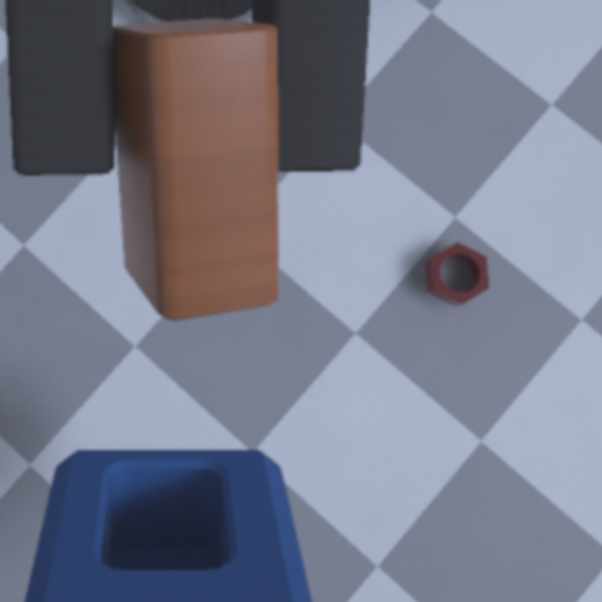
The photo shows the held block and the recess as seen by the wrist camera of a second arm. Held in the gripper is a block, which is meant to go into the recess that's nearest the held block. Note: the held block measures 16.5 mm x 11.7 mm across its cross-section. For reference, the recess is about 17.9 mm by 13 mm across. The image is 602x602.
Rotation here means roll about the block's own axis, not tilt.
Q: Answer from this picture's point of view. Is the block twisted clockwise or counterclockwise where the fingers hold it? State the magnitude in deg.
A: counterclockwise, 11.8 degrees
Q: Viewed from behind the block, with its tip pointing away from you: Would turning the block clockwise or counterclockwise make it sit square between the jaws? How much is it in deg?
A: clockwise, 11.8 degrees
